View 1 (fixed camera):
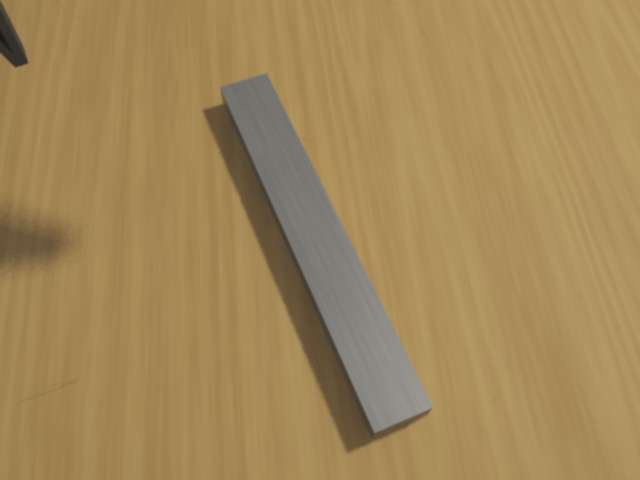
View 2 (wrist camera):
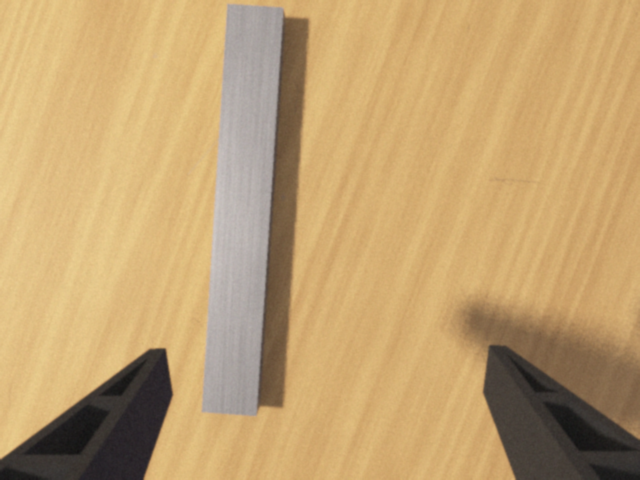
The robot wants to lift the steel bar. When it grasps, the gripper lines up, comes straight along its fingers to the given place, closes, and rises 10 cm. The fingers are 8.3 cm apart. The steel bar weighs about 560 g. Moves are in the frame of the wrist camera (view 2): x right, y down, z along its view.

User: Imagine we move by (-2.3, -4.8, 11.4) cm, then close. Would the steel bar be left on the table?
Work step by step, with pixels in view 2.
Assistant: Open fingertips: (192, 212) and (360, 210)
Their height above the table: 0.6 cm
Way in: clear.
The fingers overlap it by 1.1 cm from their tips.
Width at the pads: 2.6 cm
Once gripped, the pads press on it head-on.
Weight: about 560 g
Center of mass: (244, 212)
The pads can hold that.
Answer: No

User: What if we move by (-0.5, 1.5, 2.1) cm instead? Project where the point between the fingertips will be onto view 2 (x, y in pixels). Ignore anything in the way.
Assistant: (310, 400)

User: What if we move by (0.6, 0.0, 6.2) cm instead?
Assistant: (341, 328)

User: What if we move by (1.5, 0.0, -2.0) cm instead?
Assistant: (396, 394)

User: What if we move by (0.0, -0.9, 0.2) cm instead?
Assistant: (327, 334)

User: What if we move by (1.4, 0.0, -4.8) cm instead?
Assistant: (418, 447)

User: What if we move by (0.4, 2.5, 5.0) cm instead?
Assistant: (336, 403)

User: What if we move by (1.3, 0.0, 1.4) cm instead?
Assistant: (370, 357)
